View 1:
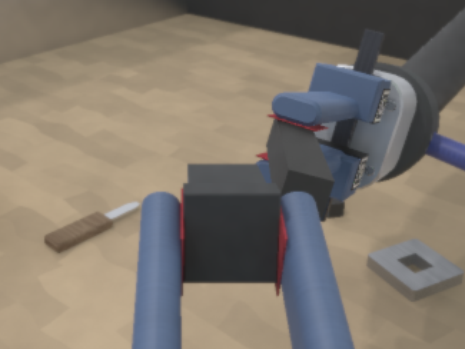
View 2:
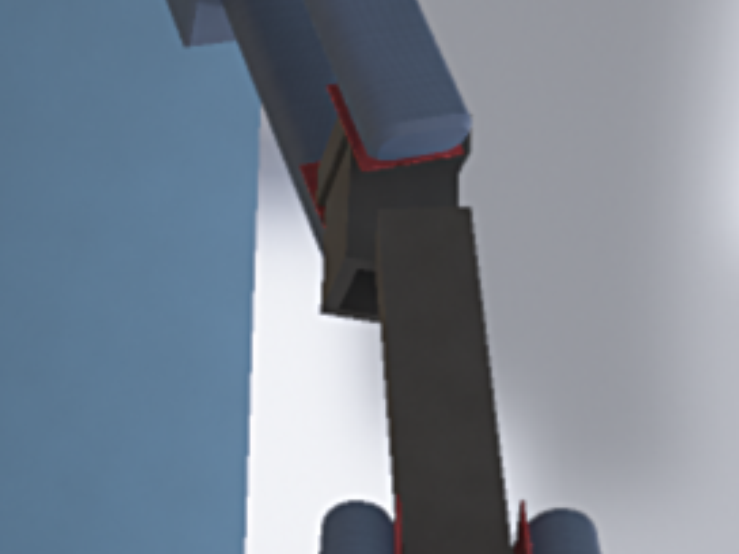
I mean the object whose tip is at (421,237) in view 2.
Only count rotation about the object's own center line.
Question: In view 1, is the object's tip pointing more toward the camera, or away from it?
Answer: Toward
